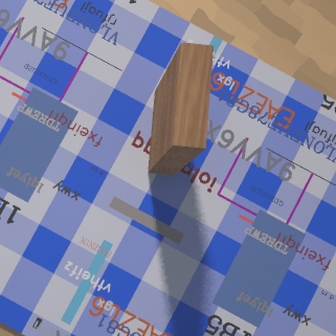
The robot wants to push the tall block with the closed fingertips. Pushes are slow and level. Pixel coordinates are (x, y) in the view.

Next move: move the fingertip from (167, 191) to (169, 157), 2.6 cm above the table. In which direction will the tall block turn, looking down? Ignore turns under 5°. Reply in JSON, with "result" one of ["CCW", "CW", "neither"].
{"result": "neither"}
